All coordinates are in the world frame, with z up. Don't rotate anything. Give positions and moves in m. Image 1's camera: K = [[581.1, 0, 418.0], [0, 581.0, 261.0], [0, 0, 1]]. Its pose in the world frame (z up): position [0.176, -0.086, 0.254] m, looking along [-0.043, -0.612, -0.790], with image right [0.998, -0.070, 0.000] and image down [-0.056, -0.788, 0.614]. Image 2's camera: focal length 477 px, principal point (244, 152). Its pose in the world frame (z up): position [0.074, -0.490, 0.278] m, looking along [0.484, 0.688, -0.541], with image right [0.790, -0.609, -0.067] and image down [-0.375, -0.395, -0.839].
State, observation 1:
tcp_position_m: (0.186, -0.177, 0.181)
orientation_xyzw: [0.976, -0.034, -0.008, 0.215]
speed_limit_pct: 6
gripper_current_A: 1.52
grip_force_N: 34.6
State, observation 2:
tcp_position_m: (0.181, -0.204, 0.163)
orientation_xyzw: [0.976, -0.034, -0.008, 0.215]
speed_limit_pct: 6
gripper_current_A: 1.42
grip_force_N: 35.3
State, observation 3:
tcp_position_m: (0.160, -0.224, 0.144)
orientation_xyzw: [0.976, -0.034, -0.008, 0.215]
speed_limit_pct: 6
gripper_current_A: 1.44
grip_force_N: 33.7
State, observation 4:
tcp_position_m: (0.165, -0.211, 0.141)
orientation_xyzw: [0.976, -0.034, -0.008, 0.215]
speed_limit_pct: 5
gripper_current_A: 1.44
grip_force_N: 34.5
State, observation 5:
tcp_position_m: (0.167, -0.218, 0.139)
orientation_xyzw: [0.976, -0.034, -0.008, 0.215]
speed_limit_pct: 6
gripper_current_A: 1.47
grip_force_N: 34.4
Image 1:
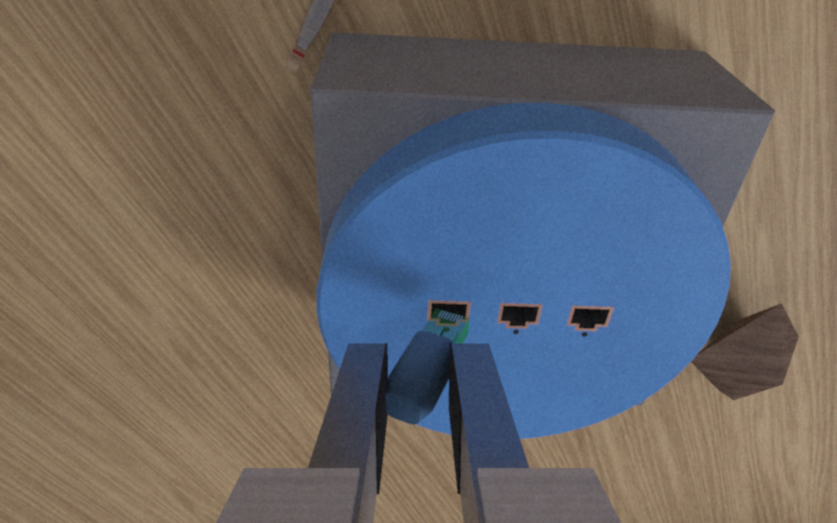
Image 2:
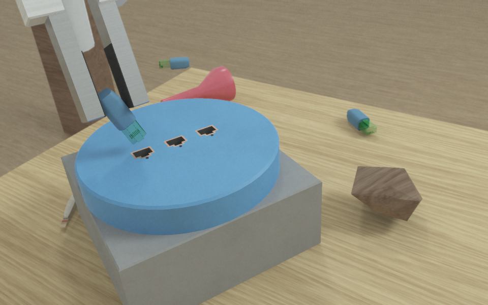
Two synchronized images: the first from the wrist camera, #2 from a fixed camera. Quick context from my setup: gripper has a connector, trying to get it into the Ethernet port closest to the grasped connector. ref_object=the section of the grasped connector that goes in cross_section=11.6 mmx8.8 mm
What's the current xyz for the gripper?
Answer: (0.167, -0.218, 0.139)

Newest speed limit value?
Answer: 6%

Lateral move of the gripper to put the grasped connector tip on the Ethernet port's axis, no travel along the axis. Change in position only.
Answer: (-0.001, -0.005, 0.000)
